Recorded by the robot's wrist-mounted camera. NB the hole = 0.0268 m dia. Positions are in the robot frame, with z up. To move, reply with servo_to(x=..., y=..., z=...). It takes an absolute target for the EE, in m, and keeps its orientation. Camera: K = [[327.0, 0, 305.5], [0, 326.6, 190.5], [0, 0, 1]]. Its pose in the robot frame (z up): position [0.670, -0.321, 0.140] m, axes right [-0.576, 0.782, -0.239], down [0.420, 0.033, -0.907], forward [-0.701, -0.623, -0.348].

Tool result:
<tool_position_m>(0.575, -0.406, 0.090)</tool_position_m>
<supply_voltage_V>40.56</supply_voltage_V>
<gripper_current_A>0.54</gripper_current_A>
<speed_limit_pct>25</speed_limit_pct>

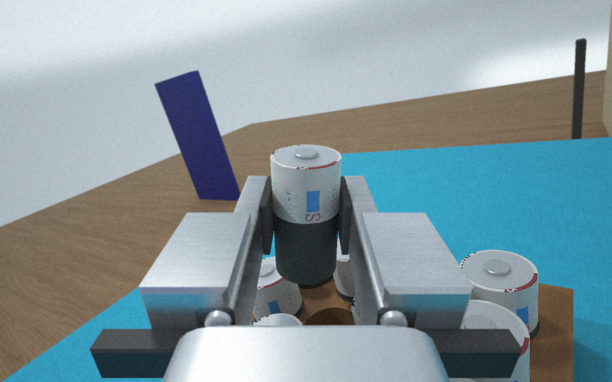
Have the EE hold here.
servo_to(x=0.575, y=-0.406, z=0.090)
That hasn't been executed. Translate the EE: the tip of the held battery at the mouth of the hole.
servo_to(x=0.575, y=-0.402, z=0.056)
